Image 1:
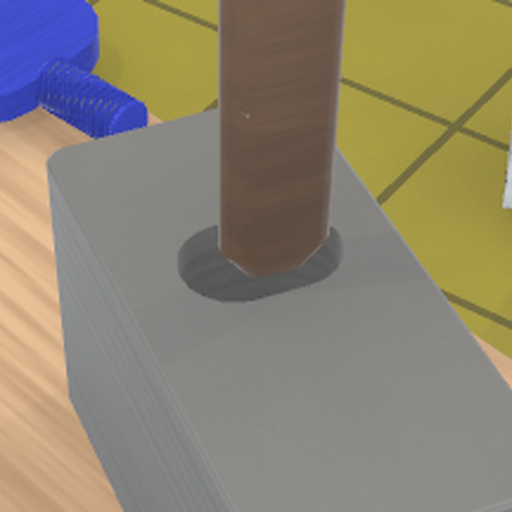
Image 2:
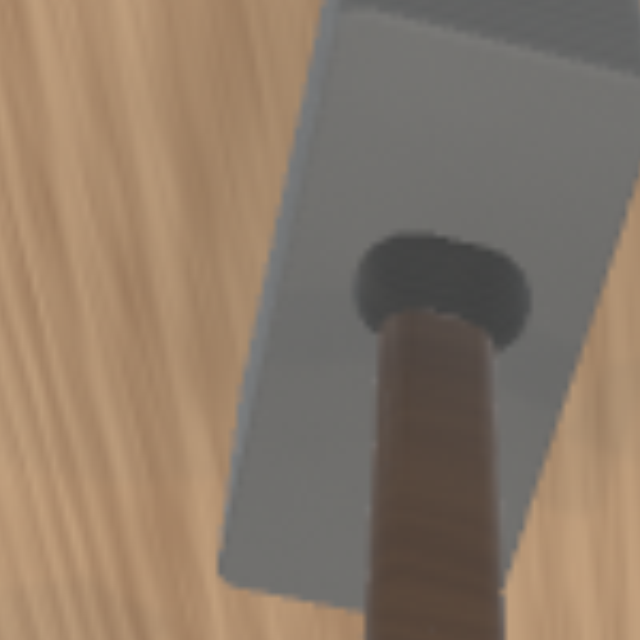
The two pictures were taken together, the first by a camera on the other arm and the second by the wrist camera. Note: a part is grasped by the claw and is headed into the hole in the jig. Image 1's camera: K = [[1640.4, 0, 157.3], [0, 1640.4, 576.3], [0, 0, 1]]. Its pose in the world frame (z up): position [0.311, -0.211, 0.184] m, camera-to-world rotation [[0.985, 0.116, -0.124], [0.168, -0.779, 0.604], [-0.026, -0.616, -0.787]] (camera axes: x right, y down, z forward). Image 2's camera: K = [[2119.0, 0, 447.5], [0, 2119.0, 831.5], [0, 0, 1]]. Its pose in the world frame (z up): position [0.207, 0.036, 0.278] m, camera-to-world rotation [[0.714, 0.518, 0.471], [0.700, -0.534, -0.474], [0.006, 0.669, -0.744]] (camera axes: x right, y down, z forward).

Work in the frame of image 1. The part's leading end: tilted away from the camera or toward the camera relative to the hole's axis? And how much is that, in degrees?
0 deg
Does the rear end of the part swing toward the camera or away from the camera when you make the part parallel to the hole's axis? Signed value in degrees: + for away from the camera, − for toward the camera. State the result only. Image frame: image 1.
0
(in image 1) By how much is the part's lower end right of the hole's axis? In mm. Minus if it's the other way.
+2
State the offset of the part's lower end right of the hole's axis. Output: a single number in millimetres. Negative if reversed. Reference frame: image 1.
+2
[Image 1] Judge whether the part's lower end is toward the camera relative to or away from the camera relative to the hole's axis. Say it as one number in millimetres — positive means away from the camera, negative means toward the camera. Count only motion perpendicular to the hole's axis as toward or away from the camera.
-3
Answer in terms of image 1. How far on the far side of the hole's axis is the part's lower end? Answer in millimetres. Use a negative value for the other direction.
-3
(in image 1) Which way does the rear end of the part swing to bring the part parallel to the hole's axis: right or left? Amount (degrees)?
0 deg
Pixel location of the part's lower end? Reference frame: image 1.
(273, 261)
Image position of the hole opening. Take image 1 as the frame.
(260, 255)
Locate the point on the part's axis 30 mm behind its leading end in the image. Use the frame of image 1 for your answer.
(280, 53)
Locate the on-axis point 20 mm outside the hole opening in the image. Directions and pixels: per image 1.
(264, 123)
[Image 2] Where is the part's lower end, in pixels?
(436, 329)
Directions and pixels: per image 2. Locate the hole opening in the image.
(442, 296)
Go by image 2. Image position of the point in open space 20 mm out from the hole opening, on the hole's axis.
(442, 381)
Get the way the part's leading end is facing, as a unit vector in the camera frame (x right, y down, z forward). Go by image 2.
[0.00, -0.67, 0.74]
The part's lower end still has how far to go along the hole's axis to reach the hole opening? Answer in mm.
2 mm
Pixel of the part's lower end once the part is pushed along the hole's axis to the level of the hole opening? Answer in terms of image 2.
(436, 322)
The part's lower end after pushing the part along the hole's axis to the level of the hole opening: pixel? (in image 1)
(272, 271)
